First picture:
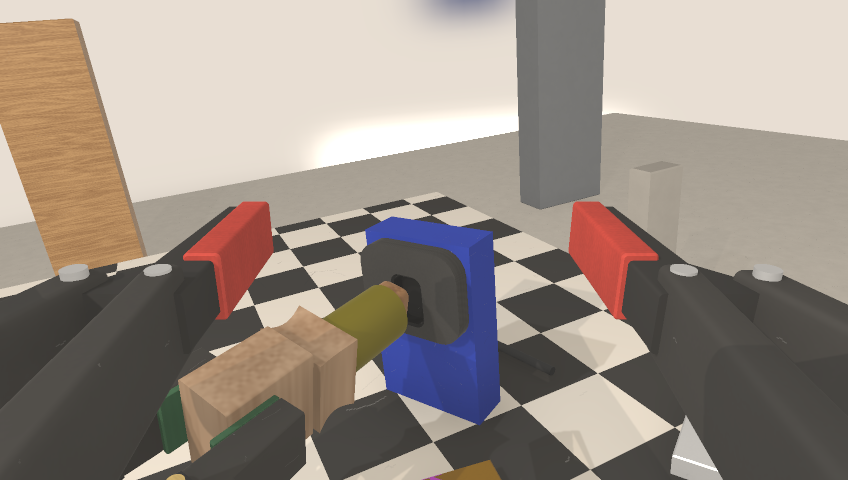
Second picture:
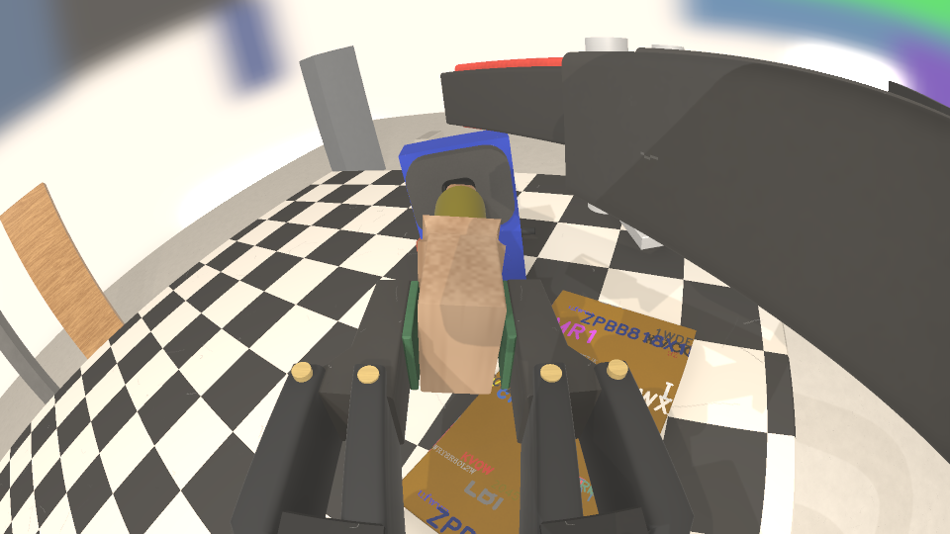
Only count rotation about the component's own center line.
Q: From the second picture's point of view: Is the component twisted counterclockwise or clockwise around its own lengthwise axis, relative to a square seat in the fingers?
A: Clockwise
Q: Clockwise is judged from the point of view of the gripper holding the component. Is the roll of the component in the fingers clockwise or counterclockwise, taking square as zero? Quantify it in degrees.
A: 3.3° clockwise
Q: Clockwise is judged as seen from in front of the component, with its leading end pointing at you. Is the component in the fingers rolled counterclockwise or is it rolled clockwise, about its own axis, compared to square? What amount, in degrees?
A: 3.3° counterclockwise
